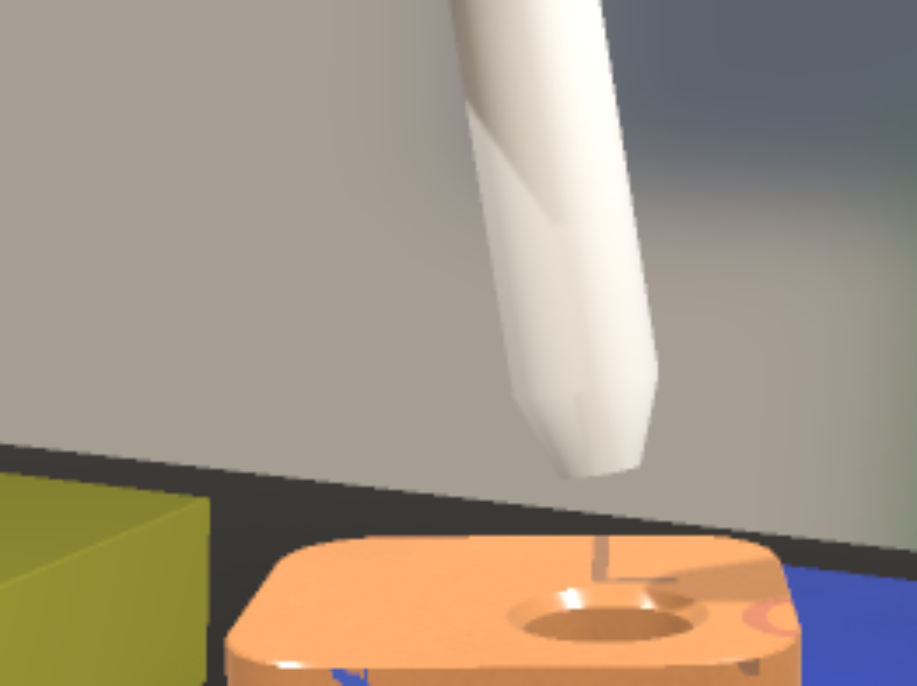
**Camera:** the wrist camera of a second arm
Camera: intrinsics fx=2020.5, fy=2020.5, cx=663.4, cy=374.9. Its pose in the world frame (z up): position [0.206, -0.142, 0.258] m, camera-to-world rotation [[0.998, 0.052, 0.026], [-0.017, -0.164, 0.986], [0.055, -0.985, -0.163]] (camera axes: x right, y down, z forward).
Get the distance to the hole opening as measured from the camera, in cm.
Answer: 14.2 cm
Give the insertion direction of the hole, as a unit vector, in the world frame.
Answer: [0.06, -0.01, -1.00]
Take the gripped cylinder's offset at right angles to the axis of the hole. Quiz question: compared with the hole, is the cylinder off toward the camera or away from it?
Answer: Away from it
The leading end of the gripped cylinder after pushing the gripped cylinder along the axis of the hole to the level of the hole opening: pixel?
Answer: (601, 595)
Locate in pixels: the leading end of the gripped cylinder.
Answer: (600, 471)
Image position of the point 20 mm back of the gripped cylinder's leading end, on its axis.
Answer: (555, 192)
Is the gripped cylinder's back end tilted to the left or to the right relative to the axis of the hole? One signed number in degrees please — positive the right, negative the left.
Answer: -8.5
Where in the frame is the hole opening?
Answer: (607, 613)
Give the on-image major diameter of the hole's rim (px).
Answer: 170
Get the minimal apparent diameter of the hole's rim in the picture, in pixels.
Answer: 46
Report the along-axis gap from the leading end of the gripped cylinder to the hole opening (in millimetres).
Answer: 9.2
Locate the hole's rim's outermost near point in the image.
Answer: (608, 637)
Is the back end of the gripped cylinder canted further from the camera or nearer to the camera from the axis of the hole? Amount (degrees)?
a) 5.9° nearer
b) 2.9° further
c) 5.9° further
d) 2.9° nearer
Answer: c
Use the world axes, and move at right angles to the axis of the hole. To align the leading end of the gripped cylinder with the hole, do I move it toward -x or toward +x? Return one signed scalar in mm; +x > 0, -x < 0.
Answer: 0.5
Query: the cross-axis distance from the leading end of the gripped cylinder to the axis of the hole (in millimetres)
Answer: 4.8
